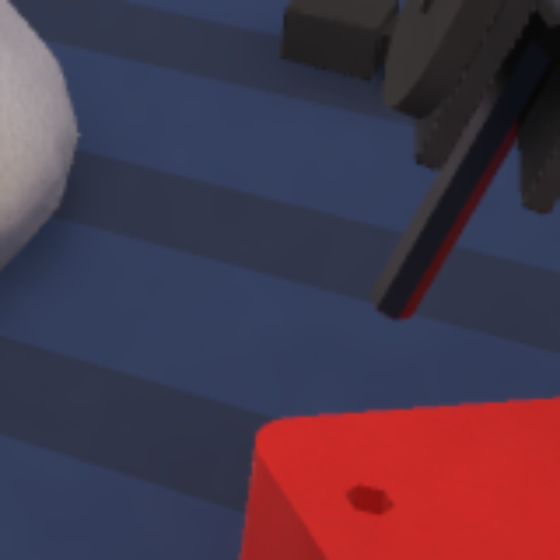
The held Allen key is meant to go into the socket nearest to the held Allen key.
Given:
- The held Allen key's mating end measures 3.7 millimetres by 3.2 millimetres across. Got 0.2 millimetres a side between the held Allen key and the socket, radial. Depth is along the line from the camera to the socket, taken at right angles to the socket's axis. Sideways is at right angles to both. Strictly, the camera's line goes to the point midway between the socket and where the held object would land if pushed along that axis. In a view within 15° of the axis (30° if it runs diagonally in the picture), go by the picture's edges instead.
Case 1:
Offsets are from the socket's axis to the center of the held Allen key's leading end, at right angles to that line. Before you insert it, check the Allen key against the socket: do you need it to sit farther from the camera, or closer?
Closer
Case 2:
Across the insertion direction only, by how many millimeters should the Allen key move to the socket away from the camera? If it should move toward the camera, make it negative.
-2.6 mm
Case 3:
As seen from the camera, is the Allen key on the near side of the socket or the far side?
far
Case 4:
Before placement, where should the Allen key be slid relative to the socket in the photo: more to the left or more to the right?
It should be slid more to the right.
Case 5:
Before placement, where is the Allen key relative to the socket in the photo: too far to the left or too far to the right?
It's too far to the left.
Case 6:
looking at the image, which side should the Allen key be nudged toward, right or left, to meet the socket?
right
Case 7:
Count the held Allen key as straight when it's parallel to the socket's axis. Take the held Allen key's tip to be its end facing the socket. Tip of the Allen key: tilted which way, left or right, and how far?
16° to the left
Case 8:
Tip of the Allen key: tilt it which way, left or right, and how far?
16° to the right
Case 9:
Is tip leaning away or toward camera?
away
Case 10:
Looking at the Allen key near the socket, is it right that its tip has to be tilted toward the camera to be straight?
Yes
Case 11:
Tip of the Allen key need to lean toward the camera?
Yes
